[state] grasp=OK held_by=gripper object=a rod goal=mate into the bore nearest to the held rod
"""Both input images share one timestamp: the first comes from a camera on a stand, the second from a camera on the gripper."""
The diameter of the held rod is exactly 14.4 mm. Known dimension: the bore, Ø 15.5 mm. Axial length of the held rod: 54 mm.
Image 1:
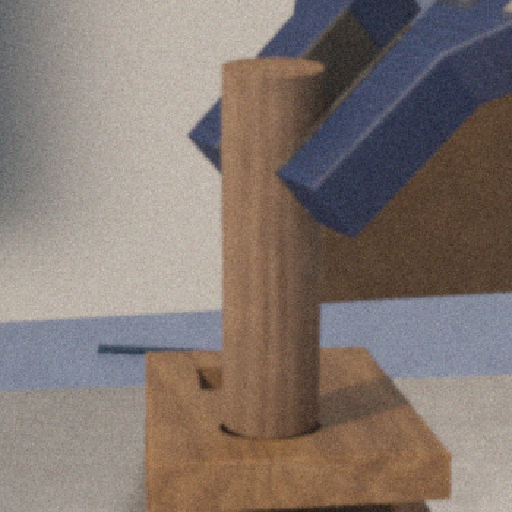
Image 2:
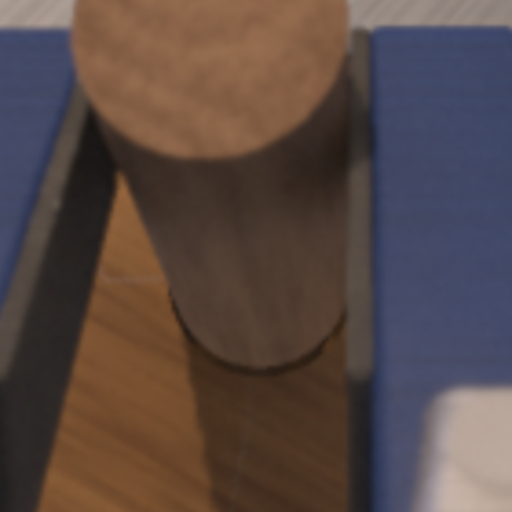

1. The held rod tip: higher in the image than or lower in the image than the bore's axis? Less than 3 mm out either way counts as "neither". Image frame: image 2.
neither
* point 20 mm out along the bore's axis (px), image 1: (272, 295)
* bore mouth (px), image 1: (270, 426)

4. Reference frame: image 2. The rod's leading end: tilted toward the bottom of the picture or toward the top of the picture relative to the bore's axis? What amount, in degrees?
6° down

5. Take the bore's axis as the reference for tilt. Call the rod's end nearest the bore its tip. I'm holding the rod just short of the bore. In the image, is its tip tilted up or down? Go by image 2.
Down
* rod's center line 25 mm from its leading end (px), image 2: (244, 178)
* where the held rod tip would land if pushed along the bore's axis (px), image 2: (260, 271)

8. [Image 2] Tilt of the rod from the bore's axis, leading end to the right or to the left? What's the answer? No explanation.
right

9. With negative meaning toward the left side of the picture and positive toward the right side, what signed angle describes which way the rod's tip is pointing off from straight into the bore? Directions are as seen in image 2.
+9°
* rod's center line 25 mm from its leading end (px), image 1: (272, 259)
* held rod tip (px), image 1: (271, 416)

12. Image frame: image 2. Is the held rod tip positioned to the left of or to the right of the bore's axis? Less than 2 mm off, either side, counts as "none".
none

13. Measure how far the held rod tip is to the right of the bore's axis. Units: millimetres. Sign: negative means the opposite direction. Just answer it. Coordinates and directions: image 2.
-0.2
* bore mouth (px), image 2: (263, 272)
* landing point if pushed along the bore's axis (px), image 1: (271, 426)
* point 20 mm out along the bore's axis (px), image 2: (293, 237)
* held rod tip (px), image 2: (262, 269)

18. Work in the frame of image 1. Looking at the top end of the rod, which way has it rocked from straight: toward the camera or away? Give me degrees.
Toward the camera, 11°
